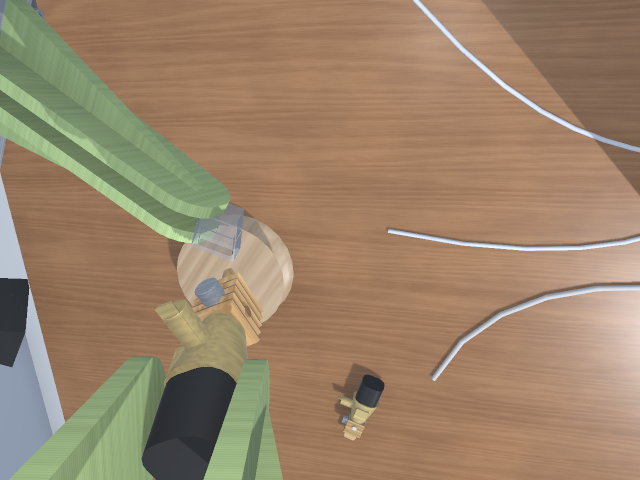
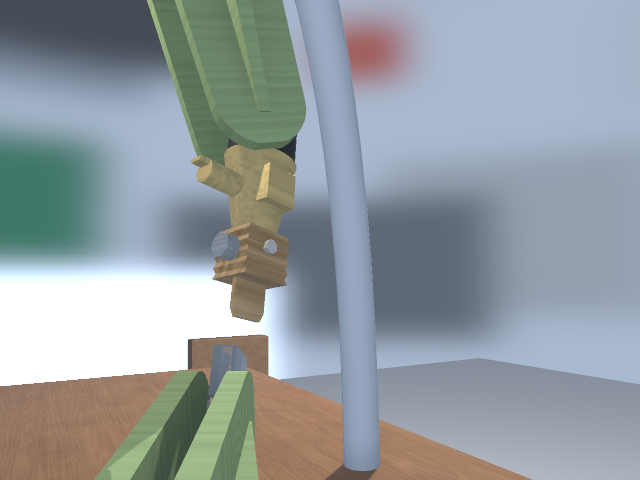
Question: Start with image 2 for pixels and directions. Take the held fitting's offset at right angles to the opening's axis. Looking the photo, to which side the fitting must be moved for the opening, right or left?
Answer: Left

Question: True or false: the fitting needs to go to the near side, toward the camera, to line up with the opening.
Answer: True

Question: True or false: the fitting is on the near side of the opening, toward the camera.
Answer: False

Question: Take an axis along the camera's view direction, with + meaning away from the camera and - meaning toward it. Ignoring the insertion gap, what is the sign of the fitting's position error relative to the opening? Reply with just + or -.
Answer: +

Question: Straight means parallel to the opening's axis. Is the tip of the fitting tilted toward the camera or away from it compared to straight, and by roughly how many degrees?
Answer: Away from the camera, 4°

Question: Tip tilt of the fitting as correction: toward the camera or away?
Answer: As correction, the tip should be tilted 4° toward the camera.

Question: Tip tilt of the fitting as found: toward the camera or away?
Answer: As found, the tip is tilted 4° away from the camera.
